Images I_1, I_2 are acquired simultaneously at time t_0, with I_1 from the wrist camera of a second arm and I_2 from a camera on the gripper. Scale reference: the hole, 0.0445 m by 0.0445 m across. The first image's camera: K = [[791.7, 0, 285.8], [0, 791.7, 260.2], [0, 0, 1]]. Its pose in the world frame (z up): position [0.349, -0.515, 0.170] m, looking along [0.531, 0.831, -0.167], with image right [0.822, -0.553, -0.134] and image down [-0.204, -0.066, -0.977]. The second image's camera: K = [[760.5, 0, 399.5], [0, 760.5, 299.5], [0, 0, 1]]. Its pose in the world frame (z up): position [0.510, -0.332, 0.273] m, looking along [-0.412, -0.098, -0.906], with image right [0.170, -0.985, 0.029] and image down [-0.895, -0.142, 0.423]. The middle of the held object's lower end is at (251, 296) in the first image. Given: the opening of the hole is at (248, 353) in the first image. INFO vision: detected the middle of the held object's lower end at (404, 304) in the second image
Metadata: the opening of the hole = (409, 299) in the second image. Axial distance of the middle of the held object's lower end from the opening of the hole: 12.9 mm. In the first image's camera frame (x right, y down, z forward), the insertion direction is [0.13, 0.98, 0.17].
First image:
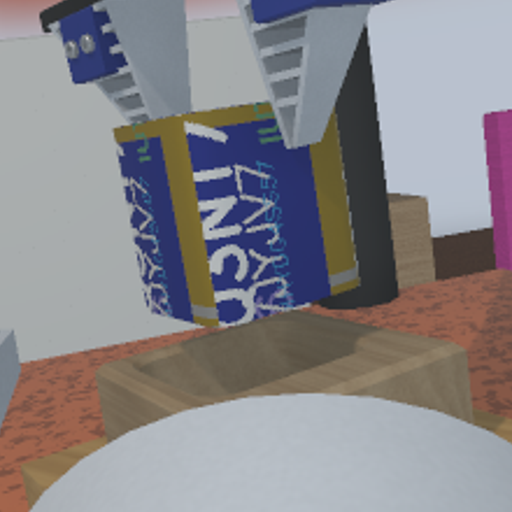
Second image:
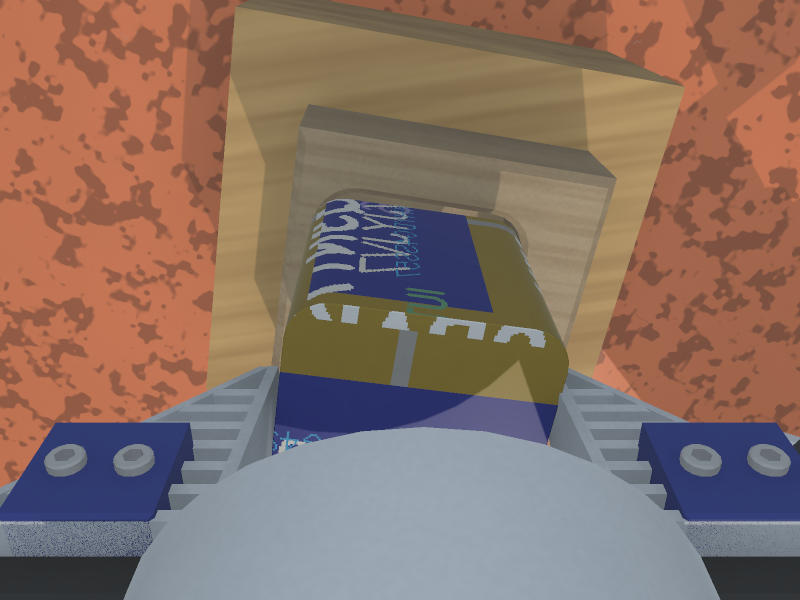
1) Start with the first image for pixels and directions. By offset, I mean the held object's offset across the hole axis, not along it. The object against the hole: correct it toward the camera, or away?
toward the camera
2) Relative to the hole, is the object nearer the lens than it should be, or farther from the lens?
Farther
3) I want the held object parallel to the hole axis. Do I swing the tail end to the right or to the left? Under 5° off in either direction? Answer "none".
none
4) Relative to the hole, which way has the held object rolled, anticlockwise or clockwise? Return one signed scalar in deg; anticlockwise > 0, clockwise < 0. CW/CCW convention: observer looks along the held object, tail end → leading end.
1.0
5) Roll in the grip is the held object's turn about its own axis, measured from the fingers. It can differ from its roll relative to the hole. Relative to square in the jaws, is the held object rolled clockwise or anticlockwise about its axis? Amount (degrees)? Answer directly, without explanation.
clockwise, 8.8°
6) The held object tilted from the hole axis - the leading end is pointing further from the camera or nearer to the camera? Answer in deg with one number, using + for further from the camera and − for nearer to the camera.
0.3
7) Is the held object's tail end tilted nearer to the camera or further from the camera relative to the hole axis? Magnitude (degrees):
nearer, 0.3°
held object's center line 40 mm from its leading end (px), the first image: (224, 134)
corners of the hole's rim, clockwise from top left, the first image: (128, 362), (274, 319), (377, 343), (212, 399)
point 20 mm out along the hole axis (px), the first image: (236, 273)
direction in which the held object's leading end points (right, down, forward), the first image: [0.15, 0.97, 0.17]
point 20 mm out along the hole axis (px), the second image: (413, 341)
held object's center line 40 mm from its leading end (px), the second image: (410, 415)
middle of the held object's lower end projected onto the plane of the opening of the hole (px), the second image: (402, 279)
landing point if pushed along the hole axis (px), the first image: (258, 346)
